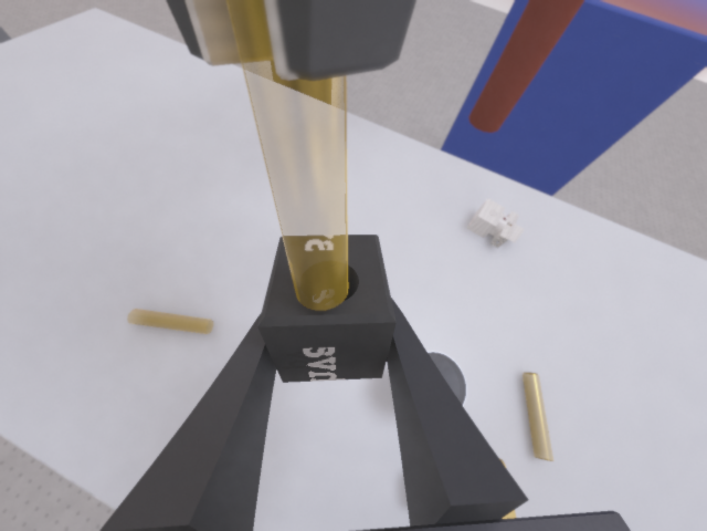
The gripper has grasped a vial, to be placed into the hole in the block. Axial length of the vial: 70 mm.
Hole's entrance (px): (329, 280)
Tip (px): (322, 291)
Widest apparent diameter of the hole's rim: 59 px
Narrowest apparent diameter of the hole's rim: 43 px
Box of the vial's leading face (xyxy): [299, 274, 345, 310]
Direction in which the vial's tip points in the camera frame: [-0.01, 0.71, 0.70]
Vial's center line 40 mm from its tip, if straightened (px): (306, 126)
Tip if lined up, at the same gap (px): (329, 276)
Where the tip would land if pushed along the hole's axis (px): (322, 295)
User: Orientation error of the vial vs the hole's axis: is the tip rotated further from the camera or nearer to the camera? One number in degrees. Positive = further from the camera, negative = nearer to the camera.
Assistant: 0
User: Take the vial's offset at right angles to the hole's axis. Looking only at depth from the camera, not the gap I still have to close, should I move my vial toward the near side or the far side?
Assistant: Toward the far side.
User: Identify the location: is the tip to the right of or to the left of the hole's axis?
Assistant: Left
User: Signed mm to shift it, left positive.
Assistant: -2.2 mm
